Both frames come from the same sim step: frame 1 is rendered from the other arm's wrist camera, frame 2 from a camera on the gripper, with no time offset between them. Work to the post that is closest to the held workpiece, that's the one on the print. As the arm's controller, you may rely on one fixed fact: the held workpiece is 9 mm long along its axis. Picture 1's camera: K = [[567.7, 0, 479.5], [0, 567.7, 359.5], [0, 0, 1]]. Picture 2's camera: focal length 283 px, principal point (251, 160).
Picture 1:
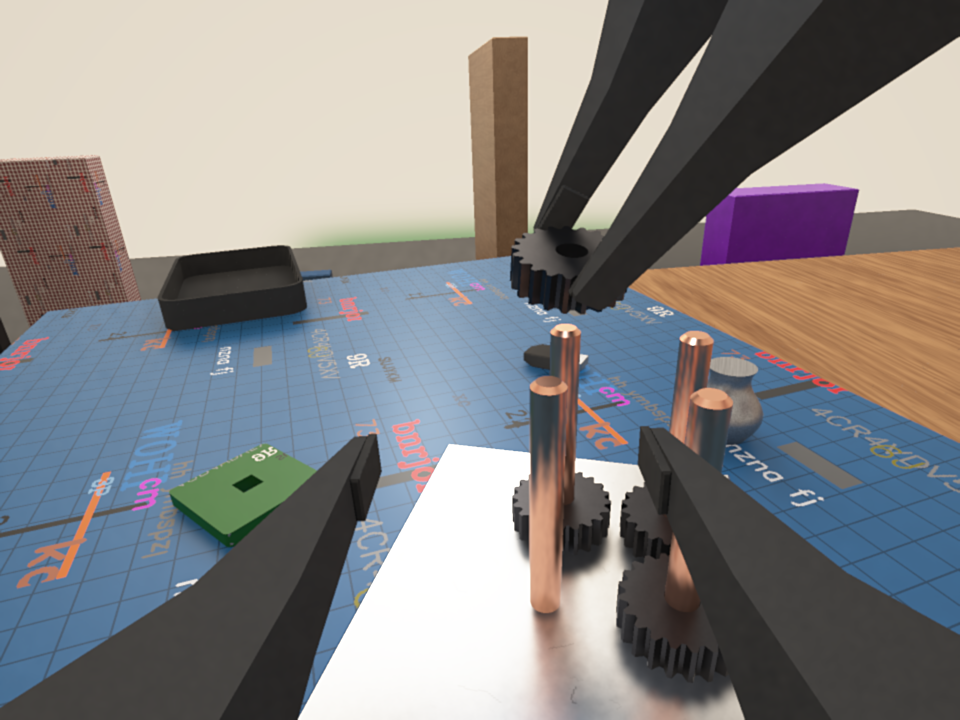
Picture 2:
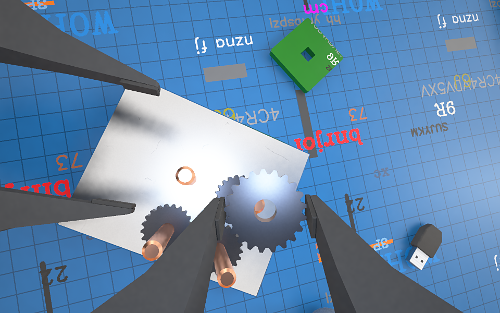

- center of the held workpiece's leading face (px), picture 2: (265, 208)

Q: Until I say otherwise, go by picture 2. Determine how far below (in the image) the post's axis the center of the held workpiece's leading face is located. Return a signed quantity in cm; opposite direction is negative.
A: 0.05
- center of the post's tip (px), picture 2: (256, 204)
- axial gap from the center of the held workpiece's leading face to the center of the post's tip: 1.11 cm
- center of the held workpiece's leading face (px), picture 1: (567, 283)
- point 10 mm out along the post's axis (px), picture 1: (566, 289)

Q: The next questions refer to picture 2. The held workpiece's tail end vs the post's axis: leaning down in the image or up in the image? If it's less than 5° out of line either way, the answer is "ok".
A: ok
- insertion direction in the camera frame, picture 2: [-0.18, 0.09, 0.98]
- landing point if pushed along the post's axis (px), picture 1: (566, 325)
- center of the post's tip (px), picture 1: (565, 327)
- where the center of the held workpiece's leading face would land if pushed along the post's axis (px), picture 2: (259, 206)
